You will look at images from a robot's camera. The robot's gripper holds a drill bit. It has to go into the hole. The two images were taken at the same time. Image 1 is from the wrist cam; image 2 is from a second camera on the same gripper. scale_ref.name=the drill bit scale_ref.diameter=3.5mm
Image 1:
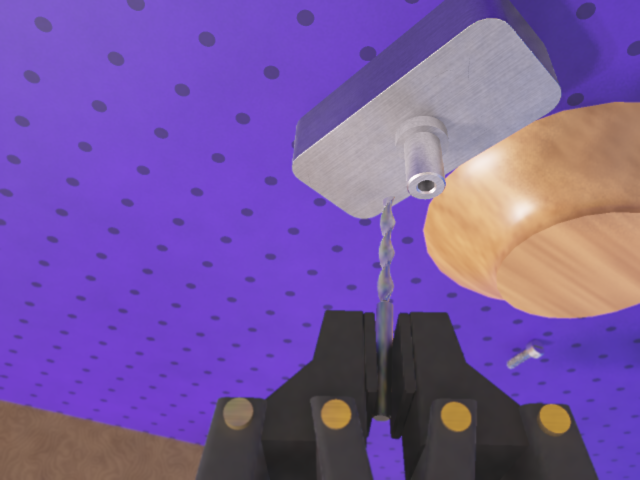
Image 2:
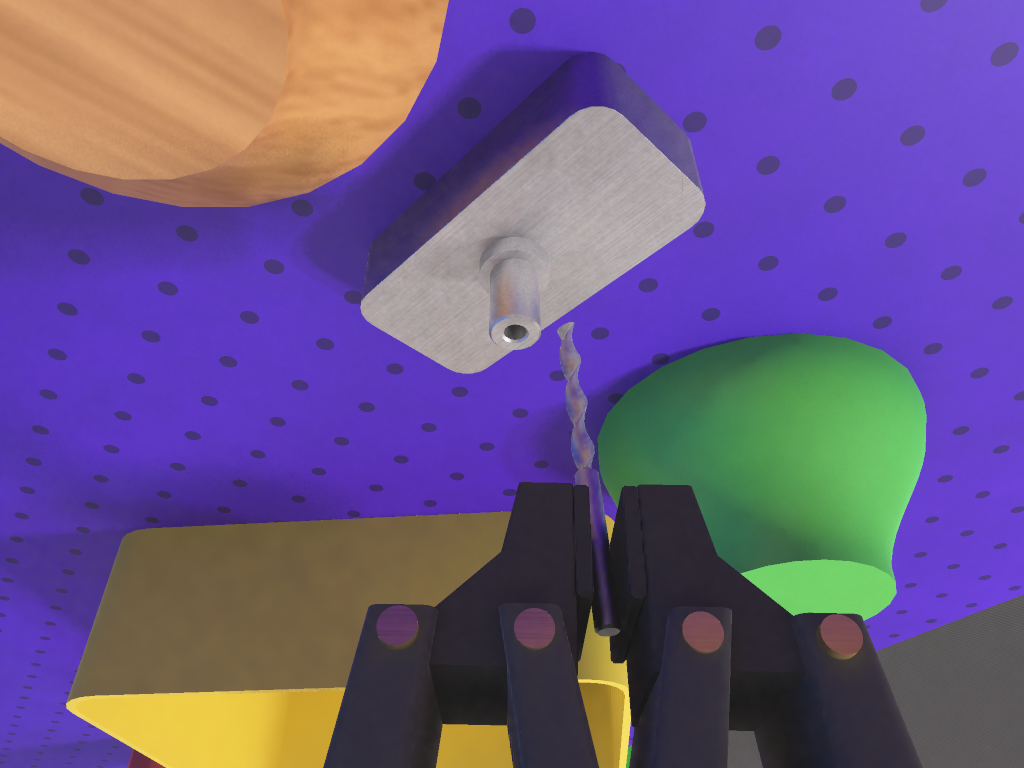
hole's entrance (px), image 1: (426, 187)
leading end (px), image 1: (388, 199)
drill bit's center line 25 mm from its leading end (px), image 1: (385, 286)
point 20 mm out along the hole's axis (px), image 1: (433, 255)
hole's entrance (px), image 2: (515, 334)
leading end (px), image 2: (565, 327)
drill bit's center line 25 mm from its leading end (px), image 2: (582, 448)
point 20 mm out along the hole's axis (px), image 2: (516, 427)
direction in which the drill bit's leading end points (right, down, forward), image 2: [-0.06, -0.77, 0.63]
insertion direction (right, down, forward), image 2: [0.00, -0.78, 0.63]
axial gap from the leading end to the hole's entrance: 0.13 cm
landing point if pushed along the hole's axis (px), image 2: (565, 321)
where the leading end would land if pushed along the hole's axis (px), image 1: (388, 195)

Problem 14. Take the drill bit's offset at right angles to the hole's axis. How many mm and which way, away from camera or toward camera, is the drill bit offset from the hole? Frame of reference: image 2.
2.7 mm toward the camera.

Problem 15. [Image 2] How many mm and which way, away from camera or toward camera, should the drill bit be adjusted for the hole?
2.7 mm away from the camera.

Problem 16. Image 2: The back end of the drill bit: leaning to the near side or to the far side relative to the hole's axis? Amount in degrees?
0°

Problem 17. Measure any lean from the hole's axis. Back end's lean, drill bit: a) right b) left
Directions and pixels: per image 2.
a

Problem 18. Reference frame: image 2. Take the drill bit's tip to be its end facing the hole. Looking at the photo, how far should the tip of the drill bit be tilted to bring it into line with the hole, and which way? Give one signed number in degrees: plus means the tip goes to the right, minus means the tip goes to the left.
3°
